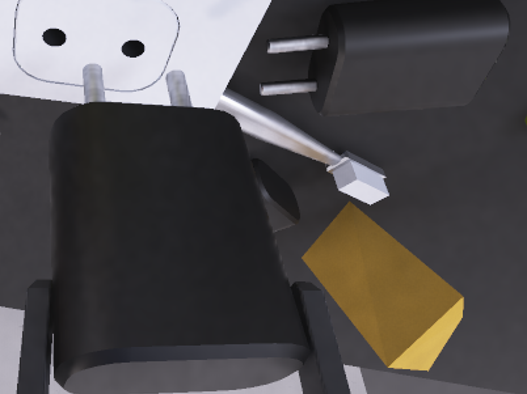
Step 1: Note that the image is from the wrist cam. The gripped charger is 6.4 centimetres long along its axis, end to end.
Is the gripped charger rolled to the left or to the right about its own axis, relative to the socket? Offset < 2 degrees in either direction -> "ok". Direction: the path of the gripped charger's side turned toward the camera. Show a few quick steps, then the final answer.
Across its tip, its midline runs from (82, 68) to (183, 75)
Matched to the socket, that would run from (82, 68) to (183, 75)
So it's rolled about 0°
=> ok
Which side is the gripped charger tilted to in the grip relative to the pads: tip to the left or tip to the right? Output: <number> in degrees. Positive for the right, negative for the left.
-5
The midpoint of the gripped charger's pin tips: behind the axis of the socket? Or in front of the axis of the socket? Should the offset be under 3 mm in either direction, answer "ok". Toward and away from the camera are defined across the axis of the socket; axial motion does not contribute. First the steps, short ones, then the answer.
Tip at (133, 72), socket at (94, 43)
Gap along the axis ≈ 10.8 mm
Pushed straight in, it lands at (132, 39)
Its miss has a component of 2.8 px toward the viewer
Scale that way ≈ 3.24 px/mm
Offset = 2.8 / 3.24 = 0.9 mm
=> ok
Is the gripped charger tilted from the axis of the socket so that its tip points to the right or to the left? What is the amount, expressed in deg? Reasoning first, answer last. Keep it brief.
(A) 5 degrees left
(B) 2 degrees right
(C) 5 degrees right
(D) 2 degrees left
Tip at (133, 72)
50 mm back along its center line: (169, 287)
If it were straight, that would be at (143, 286)
The difference has a component of 25.5 px to the right
At about 6.12 px/mm, that's 25.5 / 6.12 = 4.2 mm
Its tail end leans asin(4.2 / 50) = 5° that way, so its tip points to the left
=> A
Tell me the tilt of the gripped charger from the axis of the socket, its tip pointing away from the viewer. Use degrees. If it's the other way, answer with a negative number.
-1
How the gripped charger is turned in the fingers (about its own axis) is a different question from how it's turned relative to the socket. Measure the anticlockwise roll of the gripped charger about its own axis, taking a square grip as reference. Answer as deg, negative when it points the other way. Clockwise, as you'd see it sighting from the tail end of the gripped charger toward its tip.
-10
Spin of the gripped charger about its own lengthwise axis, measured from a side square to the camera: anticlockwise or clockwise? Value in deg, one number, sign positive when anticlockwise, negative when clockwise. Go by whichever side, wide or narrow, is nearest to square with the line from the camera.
-20
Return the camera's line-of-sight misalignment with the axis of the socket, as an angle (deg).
41 degrees
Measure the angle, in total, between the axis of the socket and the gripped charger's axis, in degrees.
5 degrees
